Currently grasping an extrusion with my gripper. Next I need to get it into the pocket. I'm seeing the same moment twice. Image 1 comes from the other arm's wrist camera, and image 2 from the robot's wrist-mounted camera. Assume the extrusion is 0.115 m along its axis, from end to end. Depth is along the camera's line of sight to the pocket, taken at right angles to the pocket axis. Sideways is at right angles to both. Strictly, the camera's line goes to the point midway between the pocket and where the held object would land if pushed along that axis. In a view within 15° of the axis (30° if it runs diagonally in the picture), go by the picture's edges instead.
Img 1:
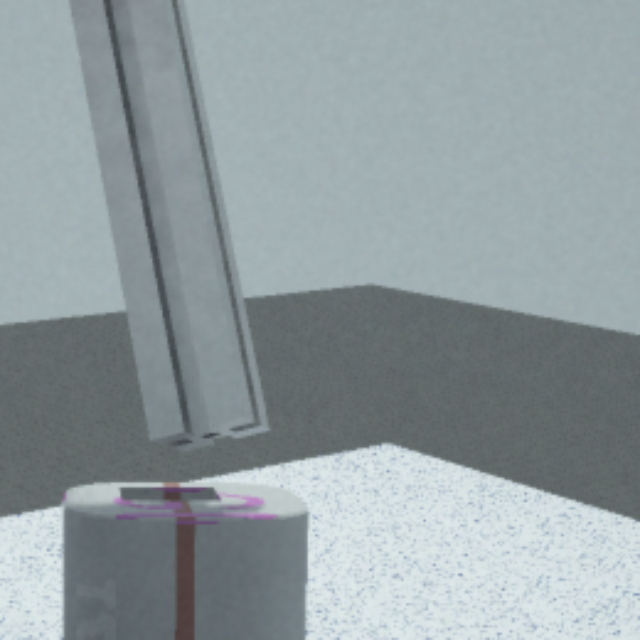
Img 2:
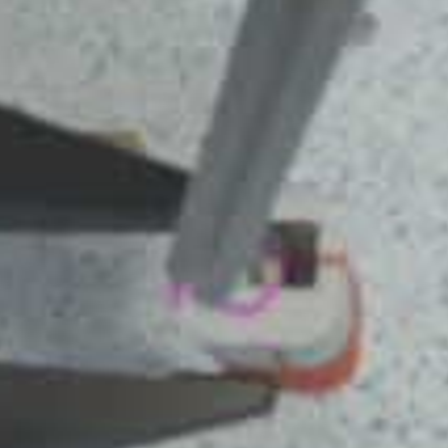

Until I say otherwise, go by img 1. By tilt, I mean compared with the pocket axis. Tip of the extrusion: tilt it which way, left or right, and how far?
11° to the left
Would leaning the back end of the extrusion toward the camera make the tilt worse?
No
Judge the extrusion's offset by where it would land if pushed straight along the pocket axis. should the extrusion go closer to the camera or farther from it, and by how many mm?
farther from the camera, 9.0 mm
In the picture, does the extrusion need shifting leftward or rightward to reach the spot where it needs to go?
It needs shifting leftward.
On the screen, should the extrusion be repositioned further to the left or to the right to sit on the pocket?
It should be repositioned further to the left.
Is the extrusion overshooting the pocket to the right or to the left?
right
